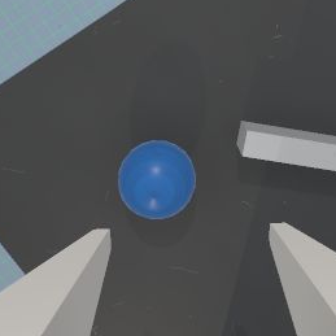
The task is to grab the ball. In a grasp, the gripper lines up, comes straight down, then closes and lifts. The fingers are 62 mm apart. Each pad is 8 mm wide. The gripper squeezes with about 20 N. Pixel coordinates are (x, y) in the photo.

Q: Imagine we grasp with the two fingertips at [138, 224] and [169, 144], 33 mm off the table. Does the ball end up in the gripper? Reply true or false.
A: true
